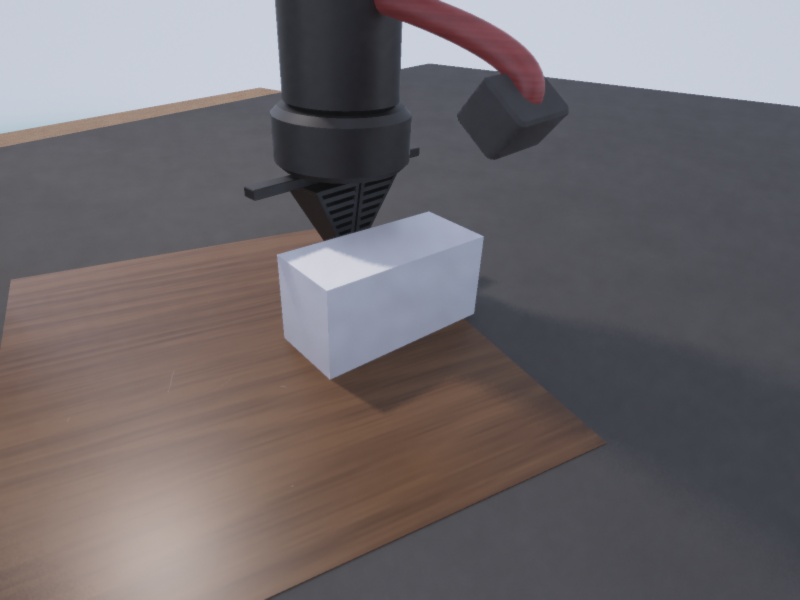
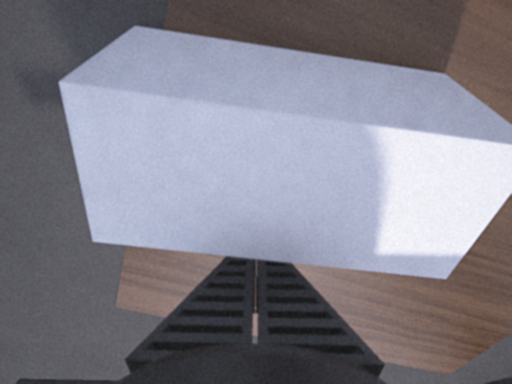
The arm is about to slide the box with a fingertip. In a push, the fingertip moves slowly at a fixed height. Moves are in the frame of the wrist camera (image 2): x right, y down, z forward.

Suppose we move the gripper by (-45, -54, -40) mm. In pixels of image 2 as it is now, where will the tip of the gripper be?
(104, 95)

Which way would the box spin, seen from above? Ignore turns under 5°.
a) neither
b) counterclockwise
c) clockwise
c

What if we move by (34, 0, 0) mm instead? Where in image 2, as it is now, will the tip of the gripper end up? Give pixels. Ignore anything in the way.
(339, 252)

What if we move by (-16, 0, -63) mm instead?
(188, 301)

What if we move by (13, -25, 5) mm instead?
(285, 190)

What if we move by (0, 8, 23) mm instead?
(256, 261)

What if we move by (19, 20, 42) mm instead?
(291, 275)

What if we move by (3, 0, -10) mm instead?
(264, 256)
